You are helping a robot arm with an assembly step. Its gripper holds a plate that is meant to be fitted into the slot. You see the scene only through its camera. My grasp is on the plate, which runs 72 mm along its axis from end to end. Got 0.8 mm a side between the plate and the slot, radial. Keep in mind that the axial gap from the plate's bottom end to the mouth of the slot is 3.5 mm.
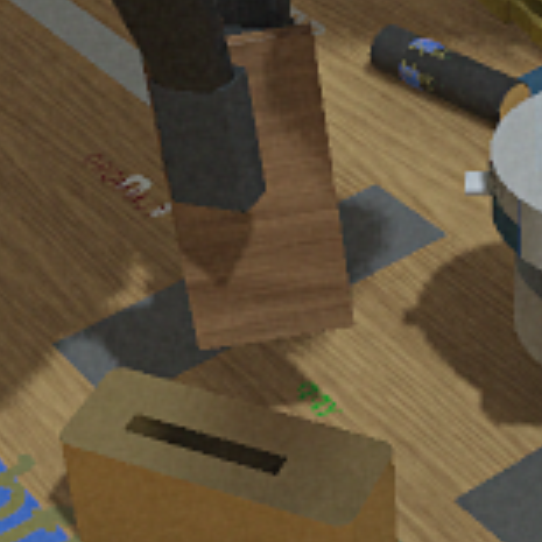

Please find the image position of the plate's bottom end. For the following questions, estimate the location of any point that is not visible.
[276, 334]

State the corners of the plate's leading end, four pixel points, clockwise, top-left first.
[198, 340], [352, 317], [354, 327], [199, 351]

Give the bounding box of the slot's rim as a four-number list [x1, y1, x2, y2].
[123, 413, 288, 475]

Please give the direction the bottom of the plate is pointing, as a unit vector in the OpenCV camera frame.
[0.15, 0.84, 0.52]

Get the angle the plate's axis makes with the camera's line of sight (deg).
55

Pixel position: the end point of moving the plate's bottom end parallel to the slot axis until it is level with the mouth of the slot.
[277, 346]

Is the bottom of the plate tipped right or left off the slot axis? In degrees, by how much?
3° right

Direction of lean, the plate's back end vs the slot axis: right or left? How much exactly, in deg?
3° left

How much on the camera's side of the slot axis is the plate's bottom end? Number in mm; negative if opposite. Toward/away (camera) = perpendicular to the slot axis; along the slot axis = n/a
-27.8

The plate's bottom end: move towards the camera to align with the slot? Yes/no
Yes

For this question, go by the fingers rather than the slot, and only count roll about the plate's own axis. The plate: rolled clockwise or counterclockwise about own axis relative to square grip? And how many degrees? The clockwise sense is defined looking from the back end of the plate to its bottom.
30° counterclockwise

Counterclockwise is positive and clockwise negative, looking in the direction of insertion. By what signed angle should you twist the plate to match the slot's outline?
-30°

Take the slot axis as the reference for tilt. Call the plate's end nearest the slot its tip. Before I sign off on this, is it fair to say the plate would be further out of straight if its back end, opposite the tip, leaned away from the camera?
Yes

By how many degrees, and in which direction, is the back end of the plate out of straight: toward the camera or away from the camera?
5°, away from the camera
